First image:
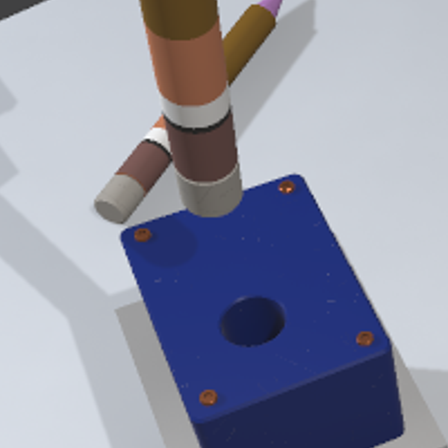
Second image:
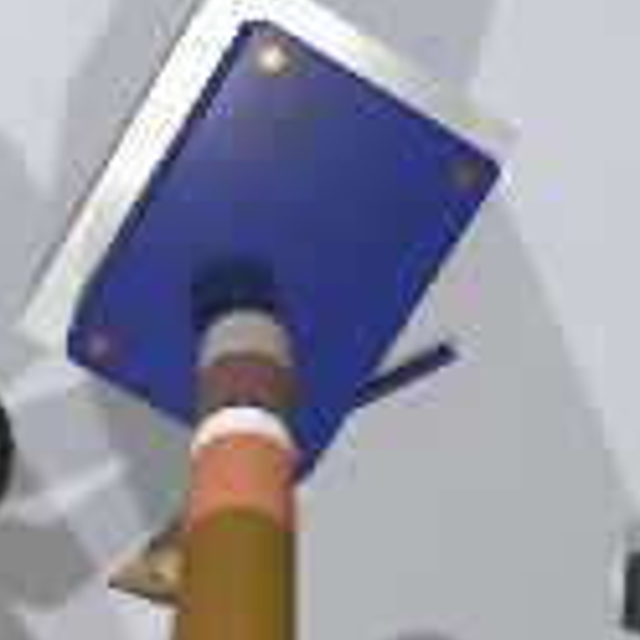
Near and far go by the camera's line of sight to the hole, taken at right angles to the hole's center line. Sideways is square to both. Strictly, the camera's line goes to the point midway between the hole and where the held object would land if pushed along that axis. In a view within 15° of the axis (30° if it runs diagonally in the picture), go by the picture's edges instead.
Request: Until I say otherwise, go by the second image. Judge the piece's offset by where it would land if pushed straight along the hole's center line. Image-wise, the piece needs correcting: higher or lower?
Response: Lower
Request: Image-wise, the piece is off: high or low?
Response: High
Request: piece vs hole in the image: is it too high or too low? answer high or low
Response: high
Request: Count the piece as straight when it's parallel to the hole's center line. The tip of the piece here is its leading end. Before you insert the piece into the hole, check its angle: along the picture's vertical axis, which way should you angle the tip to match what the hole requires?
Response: Down
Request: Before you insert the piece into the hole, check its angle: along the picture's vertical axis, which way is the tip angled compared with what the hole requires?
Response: Up
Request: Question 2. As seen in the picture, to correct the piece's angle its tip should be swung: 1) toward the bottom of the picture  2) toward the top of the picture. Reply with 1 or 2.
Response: 1
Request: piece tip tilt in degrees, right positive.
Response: 4
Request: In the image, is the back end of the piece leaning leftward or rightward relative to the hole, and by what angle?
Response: Leftward, 4°
